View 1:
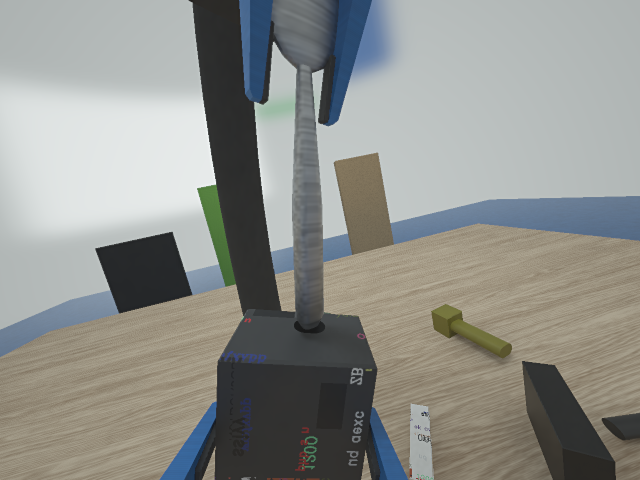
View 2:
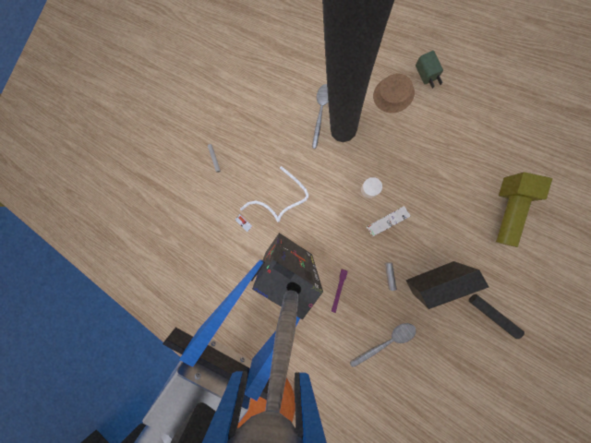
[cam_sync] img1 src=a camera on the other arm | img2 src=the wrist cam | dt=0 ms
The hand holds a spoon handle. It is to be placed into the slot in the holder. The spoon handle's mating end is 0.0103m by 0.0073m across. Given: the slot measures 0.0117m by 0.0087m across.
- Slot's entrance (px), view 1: (309, 325)
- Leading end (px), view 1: (310, 324)
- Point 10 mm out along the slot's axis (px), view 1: (311, 300)
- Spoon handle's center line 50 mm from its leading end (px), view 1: (306, 181)
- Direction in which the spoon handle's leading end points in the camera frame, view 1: [0.01, 0.99, 0.14]
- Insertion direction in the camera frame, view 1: [-0.10, 0.98, 0.15]
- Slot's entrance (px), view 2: (293, 288)
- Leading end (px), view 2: (291, 293)
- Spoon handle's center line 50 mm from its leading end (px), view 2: (283, 341)
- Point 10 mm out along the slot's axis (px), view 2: (294, 295)
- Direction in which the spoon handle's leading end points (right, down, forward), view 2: [0.03, -0.06, 1.00]
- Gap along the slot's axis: 2.3 mm
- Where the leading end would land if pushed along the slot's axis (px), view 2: (291, 291)
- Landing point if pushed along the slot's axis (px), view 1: (309, 330)

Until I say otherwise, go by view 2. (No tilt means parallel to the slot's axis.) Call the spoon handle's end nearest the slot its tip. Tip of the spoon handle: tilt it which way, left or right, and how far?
5° to the left

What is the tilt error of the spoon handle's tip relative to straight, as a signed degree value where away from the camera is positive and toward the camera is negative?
+4°

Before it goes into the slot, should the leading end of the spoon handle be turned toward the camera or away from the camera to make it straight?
toward

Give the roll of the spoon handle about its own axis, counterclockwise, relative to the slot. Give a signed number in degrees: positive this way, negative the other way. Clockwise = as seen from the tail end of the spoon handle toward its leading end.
30

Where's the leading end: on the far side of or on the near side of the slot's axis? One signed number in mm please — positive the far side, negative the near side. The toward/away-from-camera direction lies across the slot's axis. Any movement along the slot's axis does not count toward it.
2.5

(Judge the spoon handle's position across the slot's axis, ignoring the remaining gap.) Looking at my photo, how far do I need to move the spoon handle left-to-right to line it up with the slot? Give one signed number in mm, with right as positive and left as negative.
+1.7 mm

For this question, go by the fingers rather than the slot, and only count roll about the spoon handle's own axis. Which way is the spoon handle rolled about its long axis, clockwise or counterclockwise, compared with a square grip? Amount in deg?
0 deg
